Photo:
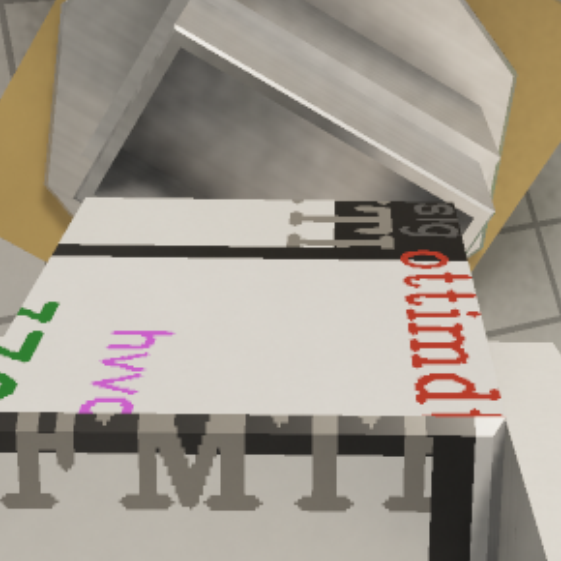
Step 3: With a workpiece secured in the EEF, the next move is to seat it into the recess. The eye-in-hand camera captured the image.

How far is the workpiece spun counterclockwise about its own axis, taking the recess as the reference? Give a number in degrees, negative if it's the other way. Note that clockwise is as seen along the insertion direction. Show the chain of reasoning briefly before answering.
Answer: Across its leading end, its midline runs from (100, 277) to (440, 281)
Matched to the recess, that would run from (120, 195) to (414, 359)
So it's rolled about 30° counterclockwise
Final answer: 30
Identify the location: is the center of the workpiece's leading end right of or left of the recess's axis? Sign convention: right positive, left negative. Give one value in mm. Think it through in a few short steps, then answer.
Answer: Leading end at (270, 279), recess at (284, 206)
Gap along the axis ≈ 18.1 mm
Pushed straight in, it lands at (279, 216)
Its miss has a component of 3.8 px left
Scale that way ≈ 8.7 px/mm
Offset = 3.8 / 8.7 = 0.4 mm
Final answer: -0.4
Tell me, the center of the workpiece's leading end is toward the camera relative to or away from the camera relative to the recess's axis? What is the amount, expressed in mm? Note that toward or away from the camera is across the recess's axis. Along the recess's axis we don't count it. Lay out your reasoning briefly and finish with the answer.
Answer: Leading end at (270, 279), recess at (284, 206)
Gap along the axis ≈ 18.1 mm
Pushed straight in, it lands at (279, 216)
Its miss has a component of 10.9 px away from the camera
Scale that way ≈ 8.17 px/mm
Offset = 10.9 / 8.17 = 1.3 mm
Final answer: 1.3 mm away
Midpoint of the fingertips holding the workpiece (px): (251, 393)
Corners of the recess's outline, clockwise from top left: (180, 46), (474, 218), (381, 354), (93, 194)
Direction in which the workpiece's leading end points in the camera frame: [-0.01, -0.27, 0.96]
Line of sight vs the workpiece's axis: 24°
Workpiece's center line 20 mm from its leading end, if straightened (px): (257, 371)
